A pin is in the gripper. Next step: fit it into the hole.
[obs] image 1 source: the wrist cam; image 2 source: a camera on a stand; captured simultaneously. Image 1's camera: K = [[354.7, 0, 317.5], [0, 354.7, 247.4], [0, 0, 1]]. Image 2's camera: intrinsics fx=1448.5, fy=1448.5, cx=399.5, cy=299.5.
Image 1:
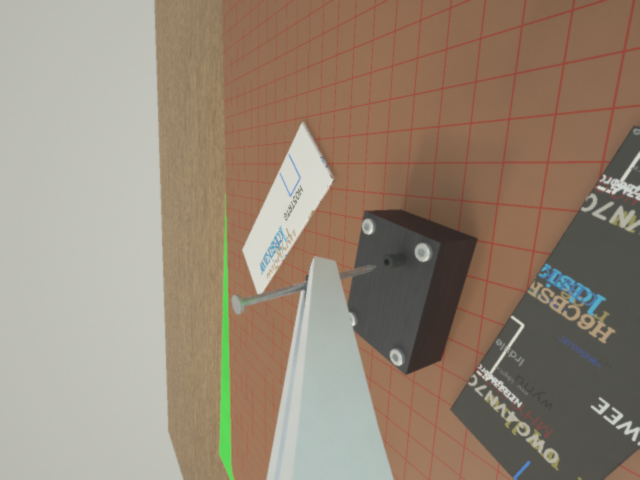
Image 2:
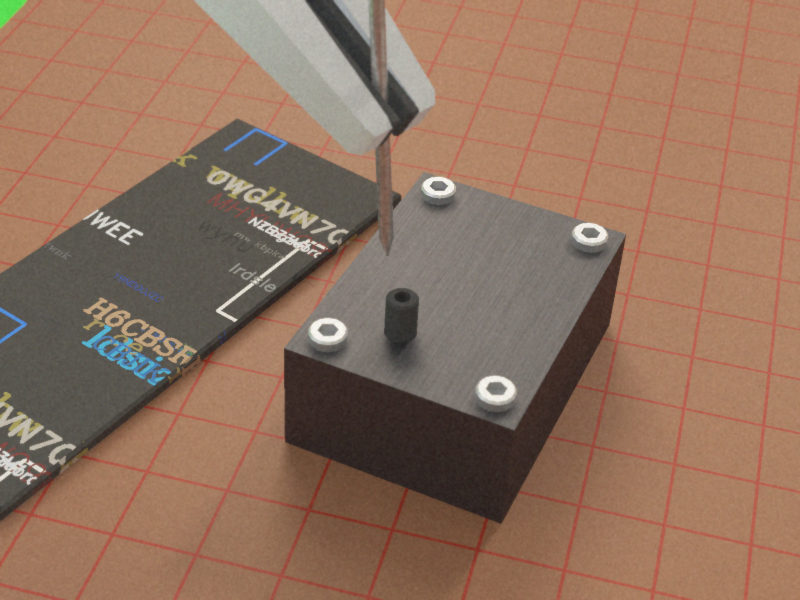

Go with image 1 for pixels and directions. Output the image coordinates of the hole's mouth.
[386, 262]

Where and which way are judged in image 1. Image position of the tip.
[376, 266]

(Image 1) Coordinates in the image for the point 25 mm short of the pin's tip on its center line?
[324, 280]

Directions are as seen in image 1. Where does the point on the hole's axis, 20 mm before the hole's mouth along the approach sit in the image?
[346, 268]

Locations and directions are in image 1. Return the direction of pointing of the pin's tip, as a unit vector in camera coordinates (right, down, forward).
[0.78, -0.15, 0.61]

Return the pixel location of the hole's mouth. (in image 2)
[402, 297]

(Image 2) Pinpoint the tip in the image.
[387, 255]

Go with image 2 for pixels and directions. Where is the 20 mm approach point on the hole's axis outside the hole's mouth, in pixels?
[408, 201]

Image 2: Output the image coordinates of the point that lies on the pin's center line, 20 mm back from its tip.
[382, 150]

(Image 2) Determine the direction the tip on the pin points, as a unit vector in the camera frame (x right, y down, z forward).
[0.03, 0.80, 0.60]

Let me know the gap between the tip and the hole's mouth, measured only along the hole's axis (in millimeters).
8.2

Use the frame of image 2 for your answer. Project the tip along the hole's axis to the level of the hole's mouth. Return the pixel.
[385, 293]

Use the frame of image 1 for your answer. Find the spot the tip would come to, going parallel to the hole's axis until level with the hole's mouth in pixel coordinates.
[392, 263]

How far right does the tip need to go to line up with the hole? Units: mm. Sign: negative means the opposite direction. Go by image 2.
2.9

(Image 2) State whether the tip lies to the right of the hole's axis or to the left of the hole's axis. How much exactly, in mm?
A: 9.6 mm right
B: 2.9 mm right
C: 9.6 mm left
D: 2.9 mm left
D

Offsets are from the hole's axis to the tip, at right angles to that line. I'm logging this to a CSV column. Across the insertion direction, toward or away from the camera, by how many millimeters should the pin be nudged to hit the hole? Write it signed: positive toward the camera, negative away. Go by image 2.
0.7

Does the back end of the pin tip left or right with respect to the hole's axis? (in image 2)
Left

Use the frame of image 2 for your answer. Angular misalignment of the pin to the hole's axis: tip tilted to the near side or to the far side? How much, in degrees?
4° to the near side

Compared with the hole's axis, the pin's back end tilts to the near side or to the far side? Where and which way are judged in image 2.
Far side
